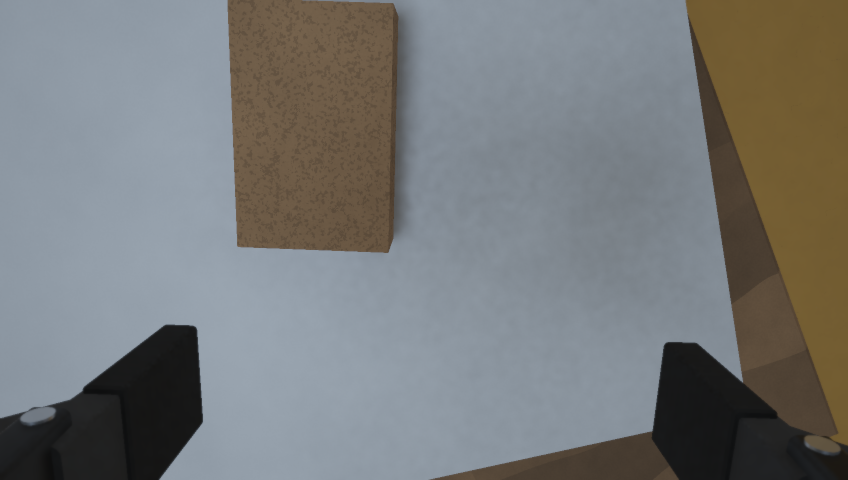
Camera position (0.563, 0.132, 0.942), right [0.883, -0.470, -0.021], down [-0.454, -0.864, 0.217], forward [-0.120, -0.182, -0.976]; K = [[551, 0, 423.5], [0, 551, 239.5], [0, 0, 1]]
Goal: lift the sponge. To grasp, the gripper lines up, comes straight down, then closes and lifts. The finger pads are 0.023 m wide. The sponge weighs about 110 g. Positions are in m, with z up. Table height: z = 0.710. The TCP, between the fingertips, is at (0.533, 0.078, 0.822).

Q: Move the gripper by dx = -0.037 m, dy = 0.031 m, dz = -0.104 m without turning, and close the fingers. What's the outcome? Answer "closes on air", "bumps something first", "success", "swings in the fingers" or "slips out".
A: success

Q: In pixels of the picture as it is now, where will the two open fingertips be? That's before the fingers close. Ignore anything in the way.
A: (190, 240) and (446, 248)

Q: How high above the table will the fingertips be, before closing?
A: 0.008 m

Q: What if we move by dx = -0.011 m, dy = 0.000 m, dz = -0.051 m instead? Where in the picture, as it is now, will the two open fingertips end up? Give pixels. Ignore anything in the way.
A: (236, 319) and (563, 331)

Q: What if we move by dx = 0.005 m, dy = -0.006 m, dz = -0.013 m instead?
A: (250, 364) and (663, 378)
